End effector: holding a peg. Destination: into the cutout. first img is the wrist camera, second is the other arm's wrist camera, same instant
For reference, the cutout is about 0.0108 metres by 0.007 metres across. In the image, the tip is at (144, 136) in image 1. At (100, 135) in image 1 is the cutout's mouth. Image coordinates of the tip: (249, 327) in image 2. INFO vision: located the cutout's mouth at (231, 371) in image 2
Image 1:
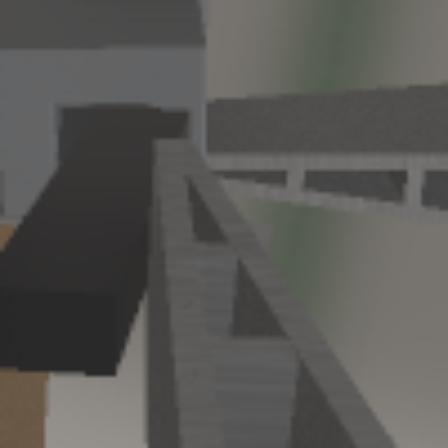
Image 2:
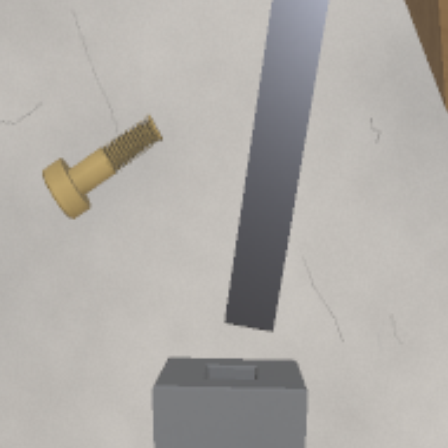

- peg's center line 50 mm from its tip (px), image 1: (75, 275)
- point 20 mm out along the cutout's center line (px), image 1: (98, 206)
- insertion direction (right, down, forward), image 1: [-0.01, -0.50, 0.87]
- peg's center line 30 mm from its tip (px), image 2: (289, 73)
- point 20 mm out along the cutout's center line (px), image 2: (232, 218)
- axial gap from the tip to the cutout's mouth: 7 mm
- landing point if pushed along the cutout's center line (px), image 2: (248, 378)
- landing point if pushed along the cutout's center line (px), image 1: (143, 114)
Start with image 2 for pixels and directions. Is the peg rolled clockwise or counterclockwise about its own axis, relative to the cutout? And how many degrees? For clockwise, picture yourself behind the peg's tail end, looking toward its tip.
clockwise, 2°
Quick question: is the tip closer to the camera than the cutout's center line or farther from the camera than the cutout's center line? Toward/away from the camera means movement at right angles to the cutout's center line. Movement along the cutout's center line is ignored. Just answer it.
closer
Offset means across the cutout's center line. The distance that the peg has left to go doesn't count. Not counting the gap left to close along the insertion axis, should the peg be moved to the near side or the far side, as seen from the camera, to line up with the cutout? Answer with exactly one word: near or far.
far
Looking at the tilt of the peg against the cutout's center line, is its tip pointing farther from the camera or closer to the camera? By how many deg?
closer, 7°
